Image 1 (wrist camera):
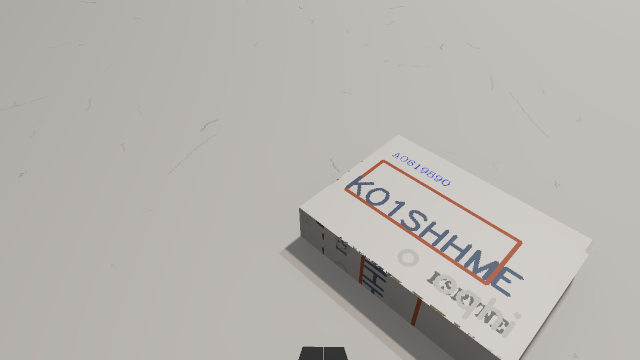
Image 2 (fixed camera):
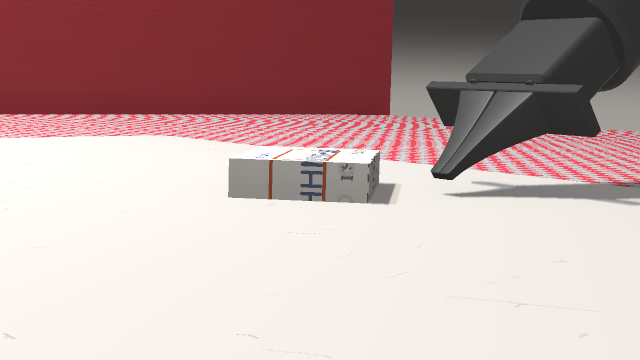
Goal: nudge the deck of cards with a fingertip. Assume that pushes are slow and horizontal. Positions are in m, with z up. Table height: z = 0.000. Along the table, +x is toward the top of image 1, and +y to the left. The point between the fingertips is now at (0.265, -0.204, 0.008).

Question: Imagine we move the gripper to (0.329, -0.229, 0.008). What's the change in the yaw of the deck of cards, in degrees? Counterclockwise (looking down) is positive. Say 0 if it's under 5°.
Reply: -39

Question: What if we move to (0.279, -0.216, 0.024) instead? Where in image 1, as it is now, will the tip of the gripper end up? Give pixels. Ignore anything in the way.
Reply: (364, 279)

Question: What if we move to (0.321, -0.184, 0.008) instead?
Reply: (270, 207)
